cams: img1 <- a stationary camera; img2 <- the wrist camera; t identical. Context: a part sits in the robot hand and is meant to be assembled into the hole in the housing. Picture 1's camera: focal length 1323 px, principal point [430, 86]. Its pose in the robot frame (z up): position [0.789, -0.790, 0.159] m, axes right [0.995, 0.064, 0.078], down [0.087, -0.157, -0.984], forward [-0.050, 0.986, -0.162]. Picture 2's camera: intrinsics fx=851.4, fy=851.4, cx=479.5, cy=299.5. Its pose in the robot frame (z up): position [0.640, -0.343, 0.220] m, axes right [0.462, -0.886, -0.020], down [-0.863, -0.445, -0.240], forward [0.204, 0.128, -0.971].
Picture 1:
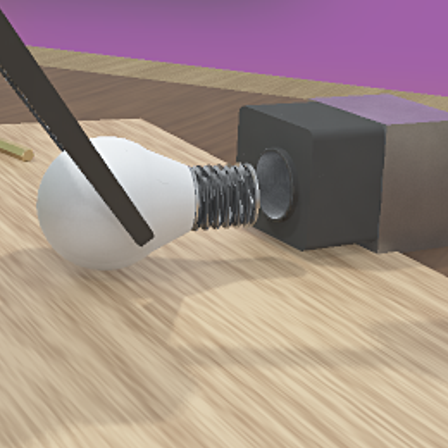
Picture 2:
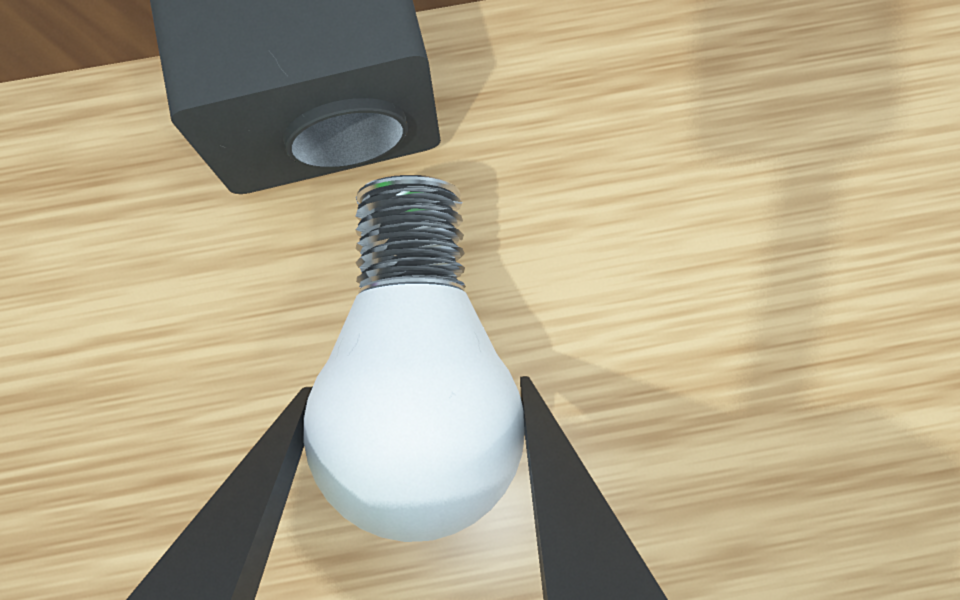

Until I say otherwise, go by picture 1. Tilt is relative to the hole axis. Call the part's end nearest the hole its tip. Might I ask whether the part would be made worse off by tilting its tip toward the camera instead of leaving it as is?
Yes
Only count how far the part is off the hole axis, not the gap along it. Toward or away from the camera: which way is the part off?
Toward the camera
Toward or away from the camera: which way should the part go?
Away from the camera
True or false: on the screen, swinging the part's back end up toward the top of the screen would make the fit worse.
True
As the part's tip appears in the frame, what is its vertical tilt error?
Tip tilted down
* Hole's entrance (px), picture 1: [272, 185]
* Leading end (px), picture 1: [250, 194]
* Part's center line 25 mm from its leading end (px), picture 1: [188, 198]
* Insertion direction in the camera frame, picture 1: [0.79, -0.04, 0.62]
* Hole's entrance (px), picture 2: [347, 141]
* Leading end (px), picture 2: [408, 192]
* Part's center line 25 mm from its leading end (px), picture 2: [411, 293]
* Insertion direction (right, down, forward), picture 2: [-0.24, -0.94, 0.24]
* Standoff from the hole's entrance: 17 mm
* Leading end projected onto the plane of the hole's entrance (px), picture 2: [393, 129]
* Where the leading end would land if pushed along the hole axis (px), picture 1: [287, 191]
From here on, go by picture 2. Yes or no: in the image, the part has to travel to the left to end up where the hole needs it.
Yes
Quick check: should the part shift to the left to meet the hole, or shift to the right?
It should shift to the left.
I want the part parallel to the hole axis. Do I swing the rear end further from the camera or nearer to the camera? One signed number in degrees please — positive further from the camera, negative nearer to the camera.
-1.4
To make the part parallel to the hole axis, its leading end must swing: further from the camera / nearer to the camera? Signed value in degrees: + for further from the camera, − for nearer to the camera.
+1.4
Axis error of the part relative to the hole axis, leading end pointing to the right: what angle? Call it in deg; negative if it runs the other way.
+11.4
